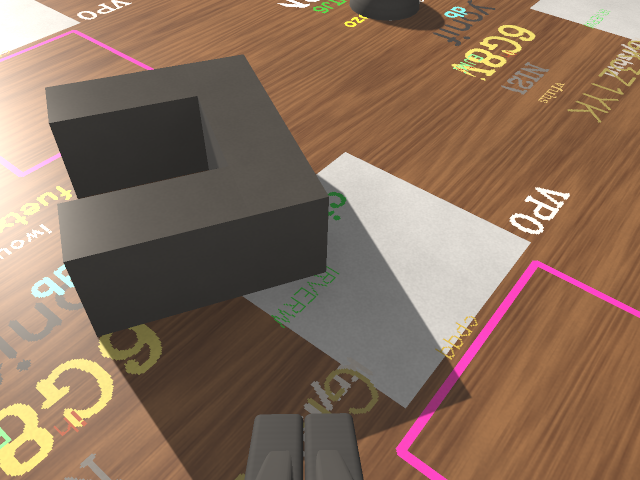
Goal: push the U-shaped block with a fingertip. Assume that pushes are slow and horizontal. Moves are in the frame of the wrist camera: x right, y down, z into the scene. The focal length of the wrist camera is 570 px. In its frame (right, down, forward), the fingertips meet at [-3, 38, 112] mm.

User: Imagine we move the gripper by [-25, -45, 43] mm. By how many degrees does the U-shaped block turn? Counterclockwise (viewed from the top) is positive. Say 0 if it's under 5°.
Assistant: 0

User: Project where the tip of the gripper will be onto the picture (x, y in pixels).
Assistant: [214, 215]

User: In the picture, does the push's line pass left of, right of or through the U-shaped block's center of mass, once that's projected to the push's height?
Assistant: Through it
